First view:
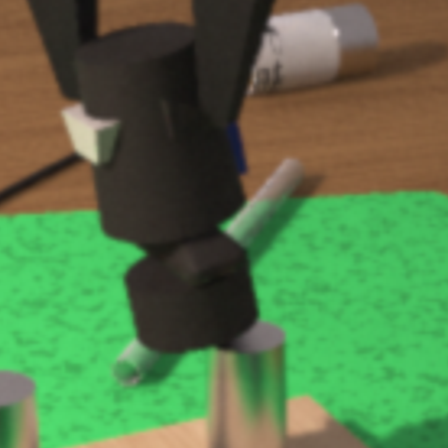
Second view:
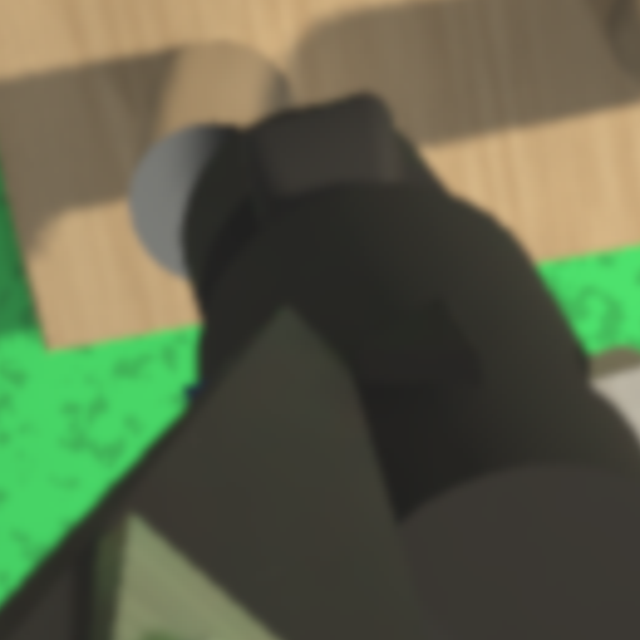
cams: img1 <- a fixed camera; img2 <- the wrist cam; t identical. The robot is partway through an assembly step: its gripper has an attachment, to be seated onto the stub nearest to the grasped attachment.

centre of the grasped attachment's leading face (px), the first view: (198, 325)
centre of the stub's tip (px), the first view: (244, 335)
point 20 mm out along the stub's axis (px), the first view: (242, 256)
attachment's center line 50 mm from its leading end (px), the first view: (154, 123)
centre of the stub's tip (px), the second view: (216, 204)
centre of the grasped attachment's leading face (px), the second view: (311, 229)
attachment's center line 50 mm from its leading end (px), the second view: (443, 487)
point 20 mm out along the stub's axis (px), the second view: (212, 279)
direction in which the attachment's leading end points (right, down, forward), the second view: [-0.16, -0.26, 0.95]
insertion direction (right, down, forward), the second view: [0.00, -0.24, 0.97]
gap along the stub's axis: 3.3 mm
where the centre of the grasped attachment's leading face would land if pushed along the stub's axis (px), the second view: (310, 217)
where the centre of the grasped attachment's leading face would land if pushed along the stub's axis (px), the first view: (199, 338)
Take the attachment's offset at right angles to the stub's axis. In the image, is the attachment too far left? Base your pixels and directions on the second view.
No
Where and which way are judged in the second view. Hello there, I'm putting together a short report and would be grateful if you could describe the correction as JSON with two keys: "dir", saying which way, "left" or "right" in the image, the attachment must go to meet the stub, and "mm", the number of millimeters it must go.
{"dir": "left", "mm": 10.4}
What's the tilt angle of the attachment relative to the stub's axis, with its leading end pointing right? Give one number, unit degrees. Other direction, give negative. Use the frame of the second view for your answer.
-9
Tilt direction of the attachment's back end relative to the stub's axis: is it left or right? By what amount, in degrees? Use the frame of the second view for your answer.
right, 9°
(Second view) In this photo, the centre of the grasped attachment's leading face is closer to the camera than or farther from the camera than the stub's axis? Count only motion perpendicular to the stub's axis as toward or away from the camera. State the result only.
farther
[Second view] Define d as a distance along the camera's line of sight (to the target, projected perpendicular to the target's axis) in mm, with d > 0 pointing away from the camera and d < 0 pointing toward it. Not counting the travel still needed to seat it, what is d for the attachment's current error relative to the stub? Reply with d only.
1.8
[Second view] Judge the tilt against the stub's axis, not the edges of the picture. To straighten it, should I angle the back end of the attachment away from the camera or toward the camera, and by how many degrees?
Toward the camera, 2 degrees
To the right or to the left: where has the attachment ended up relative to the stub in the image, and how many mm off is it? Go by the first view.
To the left, 10.6 mm
